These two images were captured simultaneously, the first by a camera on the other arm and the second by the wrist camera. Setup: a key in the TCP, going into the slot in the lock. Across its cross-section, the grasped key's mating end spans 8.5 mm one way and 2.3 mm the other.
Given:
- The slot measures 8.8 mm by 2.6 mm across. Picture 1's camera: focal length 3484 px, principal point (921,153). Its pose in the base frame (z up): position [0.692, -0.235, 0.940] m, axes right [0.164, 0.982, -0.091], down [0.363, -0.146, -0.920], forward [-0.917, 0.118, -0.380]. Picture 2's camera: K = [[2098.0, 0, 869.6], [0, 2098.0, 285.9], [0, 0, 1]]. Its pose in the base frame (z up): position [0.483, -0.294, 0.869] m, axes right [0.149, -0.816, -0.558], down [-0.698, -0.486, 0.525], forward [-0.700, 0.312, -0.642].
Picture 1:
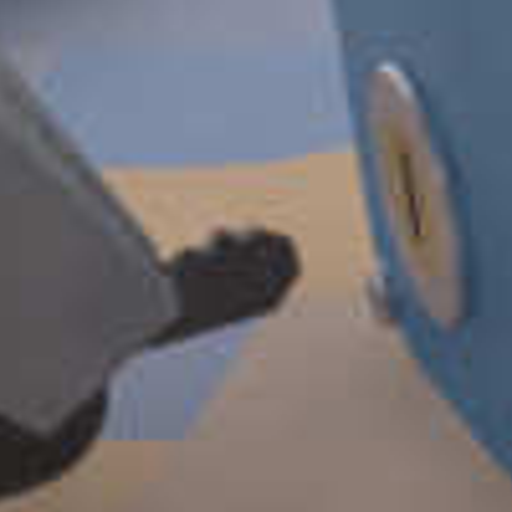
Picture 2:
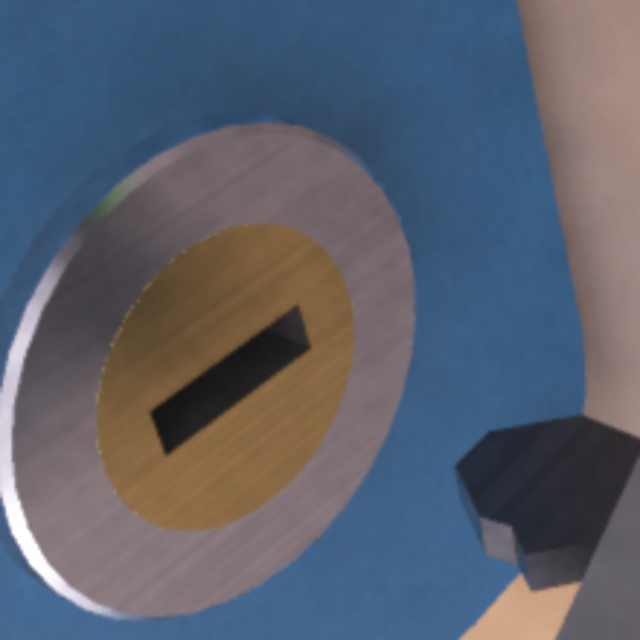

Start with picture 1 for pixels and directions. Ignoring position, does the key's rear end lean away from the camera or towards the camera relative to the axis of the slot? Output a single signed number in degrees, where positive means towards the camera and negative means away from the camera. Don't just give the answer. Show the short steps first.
If it were straight, the key would be seen about 79° from end-on
It's seen about 86° from end-on
Its rear end leans 86 - 79 = 7° away from the camera, so its leading end points towards the camera
=> -7
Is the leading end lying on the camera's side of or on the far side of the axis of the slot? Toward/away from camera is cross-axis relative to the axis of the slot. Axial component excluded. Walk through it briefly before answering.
Picture 1: leading end at (296,253), slot at (412,197)
Picture 2: leading end at (474,466), slot at (232,378)
Let g be the gap along the axis, d the offset away from picture 1's camera, and s the offset downward in picture 1
s ≈ 2.2 mm
In picture 1 it looks 10.8 mm out along the axis: 0.97 g + 0.22 d = 10.8
In picture 2 it looks 11.2 mm out along the axis: 0.72 g + 0.67 d + 0.17 s = 11.2
Solving: g = 9.9 mm, d = 5.5 mm
=> far side
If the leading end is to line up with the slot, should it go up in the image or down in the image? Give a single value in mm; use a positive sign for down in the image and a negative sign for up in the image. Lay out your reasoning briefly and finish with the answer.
Leading end at (296,253), slot at (412,197)
Gap along the axis ≈ 9.8 mm
Pushed straight in, it lands at (404,225)
Its miss has a component of 25.5 px down in the image
Scale that way ≈ 11.5 px/mm
Offset = 25.5 / 11.5 = 2.2 mm
=> -2.2
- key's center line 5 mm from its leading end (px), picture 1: (240,270)
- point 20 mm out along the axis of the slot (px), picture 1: (185,255)
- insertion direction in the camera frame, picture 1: [0.90, -0.24, 0.36]
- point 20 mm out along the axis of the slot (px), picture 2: (569,528)
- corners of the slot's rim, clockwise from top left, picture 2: (148,411), (297,303), (310,347), (164,456)
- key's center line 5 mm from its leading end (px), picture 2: (565,505)
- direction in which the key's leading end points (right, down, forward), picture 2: [-0.87, -0.31, 0.38]
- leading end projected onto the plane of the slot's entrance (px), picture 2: (322,399)
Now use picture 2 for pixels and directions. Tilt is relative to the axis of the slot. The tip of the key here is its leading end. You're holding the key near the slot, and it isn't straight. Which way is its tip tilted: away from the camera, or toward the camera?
toward
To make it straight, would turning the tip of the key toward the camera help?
No
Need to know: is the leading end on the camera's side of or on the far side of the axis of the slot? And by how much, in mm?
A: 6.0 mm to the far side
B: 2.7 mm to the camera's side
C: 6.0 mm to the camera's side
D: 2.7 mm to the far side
A
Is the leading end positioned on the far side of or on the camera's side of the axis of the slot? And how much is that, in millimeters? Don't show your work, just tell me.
far side, 6.0 mm
